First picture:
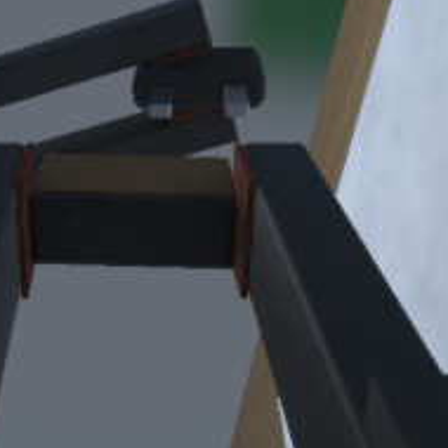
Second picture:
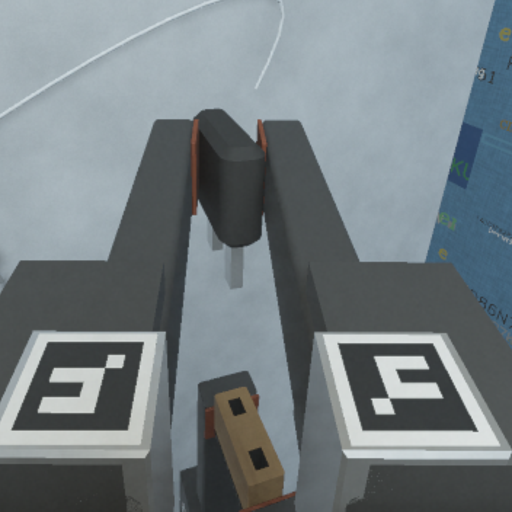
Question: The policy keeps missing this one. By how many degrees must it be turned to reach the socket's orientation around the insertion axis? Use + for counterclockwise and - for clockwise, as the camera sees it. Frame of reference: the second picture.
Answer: 3°

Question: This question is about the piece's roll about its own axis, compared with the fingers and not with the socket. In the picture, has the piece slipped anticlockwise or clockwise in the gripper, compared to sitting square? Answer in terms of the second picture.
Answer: anticlockwise

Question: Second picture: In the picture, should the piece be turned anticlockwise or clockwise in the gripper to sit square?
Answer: clockwise

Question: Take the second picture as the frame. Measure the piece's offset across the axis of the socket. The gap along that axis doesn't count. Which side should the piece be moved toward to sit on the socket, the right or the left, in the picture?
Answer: right

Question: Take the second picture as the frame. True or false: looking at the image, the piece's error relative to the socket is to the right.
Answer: False

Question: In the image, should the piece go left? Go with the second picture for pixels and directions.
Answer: No

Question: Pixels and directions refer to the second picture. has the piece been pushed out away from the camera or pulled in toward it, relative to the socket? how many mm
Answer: pushed out away from the camera, 12.2 mm

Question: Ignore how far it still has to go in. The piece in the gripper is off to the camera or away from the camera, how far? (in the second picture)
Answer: Away from the camera, 12.2 mm.

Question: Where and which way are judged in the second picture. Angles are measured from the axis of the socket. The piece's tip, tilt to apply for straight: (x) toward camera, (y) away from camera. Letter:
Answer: y

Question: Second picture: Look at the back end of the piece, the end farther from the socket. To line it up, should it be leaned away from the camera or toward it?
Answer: Toward it

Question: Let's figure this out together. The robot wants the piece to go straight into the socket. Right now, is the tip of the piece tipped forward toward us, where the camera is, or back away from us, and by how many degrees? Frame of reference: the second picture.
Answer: Forward toward us, 2 degrees.
